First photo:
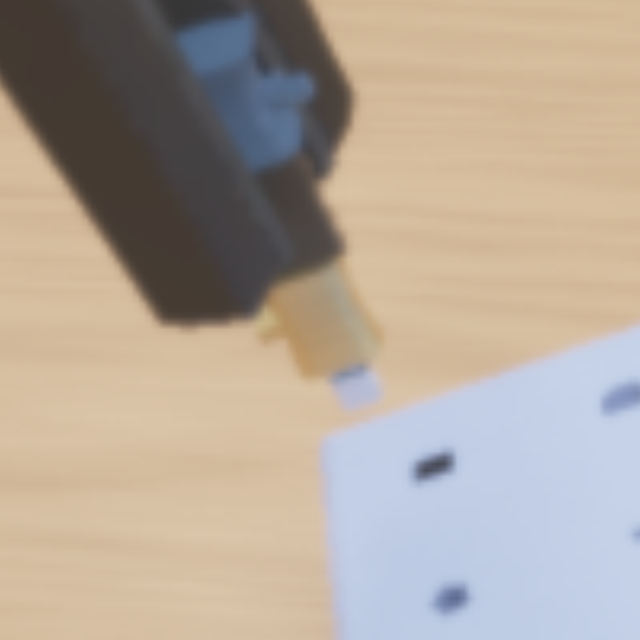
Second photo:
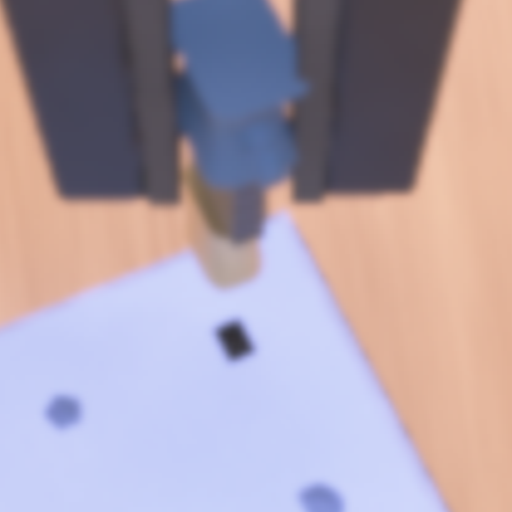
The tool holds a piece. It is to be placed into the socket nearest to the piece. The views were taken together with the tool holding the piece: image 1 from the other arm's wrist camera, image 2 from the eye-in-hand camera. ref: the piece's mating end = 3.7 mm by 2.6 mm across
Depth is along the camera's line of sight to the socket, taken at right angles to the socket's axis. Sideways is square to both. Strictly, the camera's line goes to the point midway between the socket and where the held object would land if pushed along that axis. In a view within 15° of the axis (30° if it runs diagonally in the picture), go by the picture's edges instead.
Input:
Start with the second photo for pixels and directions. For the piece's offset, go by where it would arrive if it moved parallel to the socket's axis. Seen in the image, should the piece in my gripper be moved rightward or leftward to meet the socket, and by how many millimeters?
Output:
Rightward, 1 mm
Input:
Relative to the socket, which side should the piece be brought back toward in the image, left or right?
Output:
Right
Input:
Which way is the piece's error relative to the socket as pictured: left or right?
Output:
Left
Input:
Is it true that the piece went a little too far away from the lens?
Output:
Yes
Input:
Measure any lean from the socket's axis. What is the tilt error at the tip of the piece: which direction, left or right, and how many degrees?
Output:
Left, 2°
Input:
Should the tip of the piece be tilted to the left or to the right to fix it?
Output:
The tip should be tilted to the right.
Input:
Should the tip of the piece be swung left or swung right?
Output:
It should be swung right.
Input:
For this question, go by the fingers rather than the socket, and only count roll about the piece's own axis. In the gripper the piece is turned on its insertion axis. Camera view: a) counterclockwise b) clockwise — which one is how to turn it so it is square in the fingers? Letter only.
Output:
b
